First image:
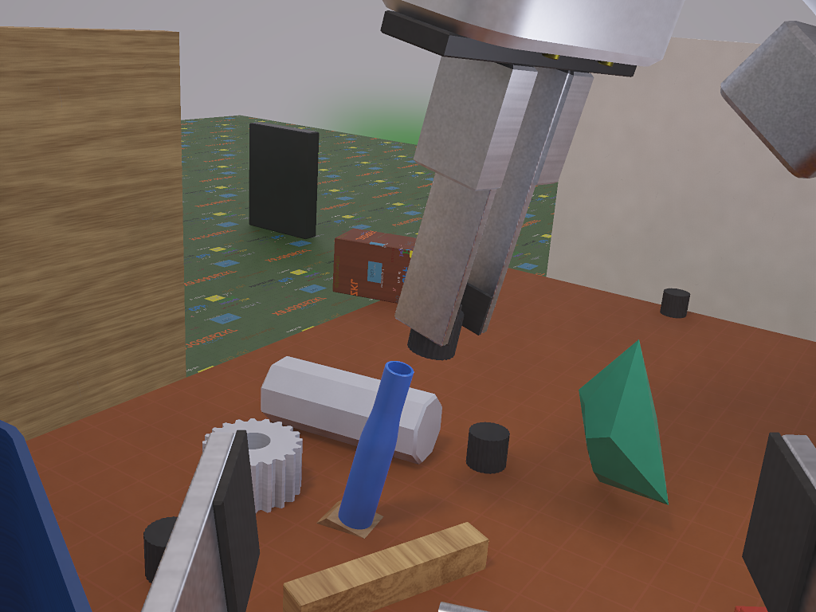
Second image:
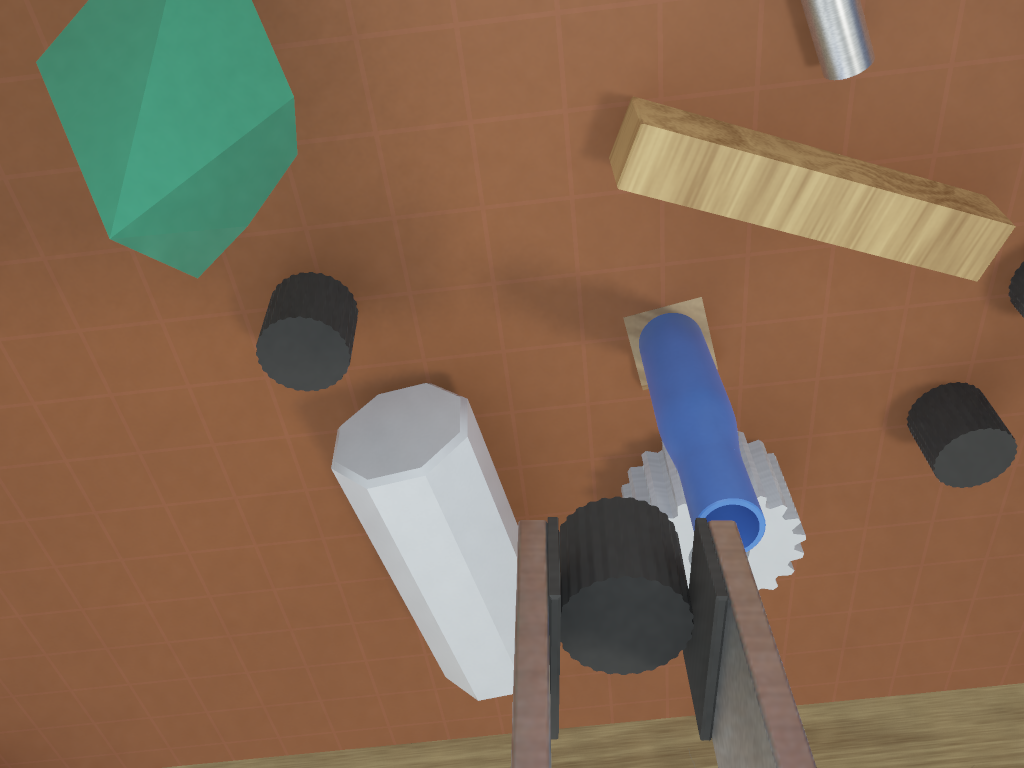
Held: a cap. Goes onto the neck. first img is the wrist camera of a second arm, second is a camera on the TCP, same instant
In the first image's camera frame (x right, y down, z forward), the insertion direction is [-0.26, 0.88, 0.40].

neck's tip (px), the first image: (399, 368)
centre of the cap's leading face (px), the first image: (430, 349)
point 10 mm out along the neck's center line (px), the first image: (407, 343)
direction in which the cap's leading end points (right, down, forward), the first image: [-0.20, 0.92, 0.35]
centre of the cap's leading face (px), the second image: (616, 545)
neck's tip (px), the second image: (730, 528)
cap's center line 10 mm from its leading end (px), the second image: (621, 595)
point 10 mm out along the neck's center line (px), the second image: (744, 572)
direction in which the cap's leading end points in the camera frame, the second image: [0.02, -0.52, 0.86]
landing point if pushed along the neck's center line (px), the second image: (614, 530)
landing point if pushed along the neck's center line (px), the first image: (428, 357)
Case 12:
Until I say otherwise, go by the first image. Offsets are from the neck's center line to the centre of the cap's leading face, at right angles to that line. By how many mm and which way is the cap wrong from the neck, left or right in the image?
8.6 mm right
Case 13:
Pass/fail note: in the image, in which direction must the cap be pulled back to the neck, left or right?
Left
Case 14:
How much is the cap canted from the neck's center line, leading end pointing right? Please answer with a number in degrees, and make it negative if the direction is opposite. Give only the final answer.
3.8
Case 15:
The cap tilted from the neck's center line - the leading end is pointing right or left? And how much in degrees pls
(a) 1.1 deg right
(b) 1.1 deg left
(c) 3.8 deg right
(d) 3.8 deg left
c
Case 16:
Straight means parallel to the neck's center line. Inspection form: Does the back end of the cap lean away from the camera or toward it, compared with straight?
The back end leans 2.7° away from the camera.
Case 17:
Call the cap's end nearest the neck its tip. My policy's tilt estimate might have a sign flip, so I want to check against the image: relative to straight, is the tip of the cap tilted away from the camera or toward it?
The tip is tilted toward the camera.
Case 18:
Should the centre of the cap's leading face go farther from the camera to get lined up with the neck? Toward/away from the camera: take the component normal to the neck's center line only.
no
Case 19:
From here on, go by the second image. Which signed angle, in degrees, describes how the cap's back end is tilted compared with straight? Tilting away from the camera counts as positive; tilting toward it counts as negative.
+4.5°
